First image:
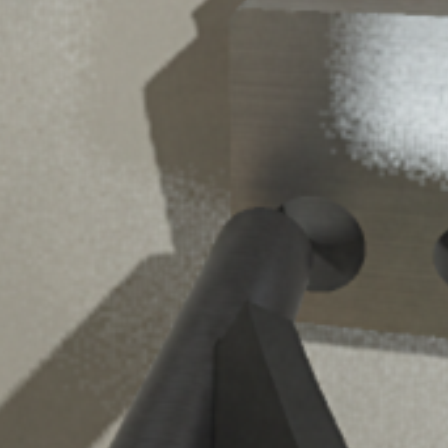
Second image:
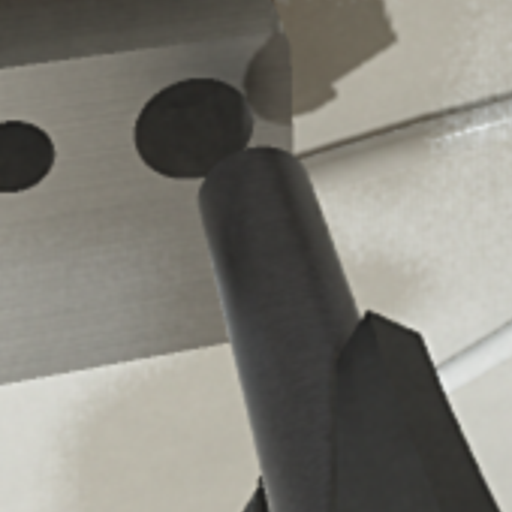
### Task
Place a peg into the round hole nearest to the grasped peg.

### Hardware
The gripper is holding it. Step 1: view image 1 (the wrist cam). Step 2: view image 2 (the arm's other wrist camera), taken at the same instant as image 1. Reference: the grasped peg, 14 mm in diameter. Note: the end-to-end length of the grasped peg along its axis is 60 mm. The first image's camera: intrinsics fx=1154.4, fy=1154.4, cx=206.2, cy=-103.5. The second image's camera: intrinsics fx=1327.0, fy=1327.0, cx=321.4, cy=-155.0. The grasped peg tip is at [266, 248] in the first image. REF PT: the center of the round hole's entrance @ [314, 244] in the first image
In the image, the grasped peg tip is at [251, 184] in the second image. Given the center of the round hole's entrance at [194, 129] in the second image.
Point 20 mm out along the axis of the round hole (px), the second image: [220, 231]
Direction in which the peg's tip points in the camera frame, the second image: [-0.23, -0.39, 0.89]
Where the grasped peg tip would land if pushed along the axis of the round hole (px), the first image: [277, 222]
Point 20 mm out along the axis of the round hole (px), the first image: [292, 310]
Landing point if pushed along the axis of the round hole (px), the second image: [238, 142]
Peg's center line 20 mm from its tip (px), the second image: [285, 297]
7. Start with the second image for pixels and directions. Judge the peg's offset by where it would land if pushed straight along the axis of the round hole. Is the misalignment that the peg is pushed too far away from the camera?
Yes
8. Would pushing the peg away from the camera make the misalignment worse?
Yes
